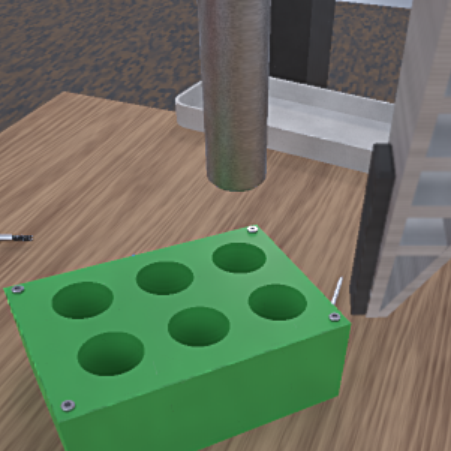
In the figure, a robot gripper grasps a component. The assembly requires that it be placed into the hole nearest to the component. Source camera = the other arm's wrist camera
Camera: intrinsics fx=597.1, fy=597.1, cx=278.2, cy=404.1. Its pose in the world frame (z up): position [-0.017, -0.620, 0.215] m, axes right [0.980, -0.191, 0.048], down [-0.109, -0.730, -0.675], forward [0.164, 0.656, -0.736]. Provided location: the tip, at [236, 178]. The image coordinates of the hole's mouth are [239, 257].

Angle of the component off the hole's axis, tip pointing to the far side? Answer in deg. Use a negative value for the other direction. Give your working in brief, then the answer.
Tip at [236, 178]
50 mm back along its center line: [234, 52]
If it were straight, that would be at [236, 50]
The difference has a component of 1.7 px to the near side
At about 0.92 px/mm, that's 1.7 / 0.92 = 1.8 mm
Its back end leans asin(1.8 / 50) = 2° that way, so its tip points to the far side
Answer: 2
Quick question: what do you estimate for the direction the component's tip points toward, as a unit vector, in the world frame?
[0.01, 0.03, -1.00]
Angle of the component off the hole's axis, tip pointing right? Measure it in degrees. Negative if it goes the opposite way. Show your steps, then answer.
Tip at [236, 178]
50 mm back along its center line: [234, 52]
If it were straight, that would be at [236, 50]
The difference has a component of 1.2 px left
At about 2.71 px/mm, that's 1.2 / 2.71 = 0.4 mm
Its back end leans asin(0.4 / 50) = 0° that way
Answer: 0
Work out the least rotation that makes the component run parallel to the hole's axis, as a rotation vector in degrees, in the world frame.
[-2, 1, 0]
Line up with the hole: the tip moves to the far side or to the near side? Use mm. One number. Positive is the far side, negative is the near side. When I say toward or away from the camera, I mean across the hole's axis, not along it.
3.8
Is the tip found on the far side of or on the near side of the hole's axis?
Near side
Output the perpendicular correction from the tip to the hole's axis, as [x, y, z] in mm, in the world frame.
[1.7, 3.6, 0.0]
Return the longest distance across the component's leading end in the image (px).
50
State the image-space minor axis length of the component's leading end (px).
26
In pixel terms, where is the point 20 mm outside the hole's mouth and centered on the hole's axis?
[239, 220]
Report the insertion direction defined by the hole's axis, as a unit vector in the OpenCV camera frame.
[-0.05, 0.67, 0.74]
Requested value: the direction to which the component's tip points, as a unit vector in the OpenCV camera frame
[-0.04, 0.65, 0.76]
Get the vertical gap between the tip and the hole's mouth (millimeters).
42.3
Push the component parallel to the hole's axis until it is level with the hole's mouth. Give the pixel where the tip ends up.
[236, 261]
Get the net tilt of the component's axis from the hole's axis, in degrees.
2
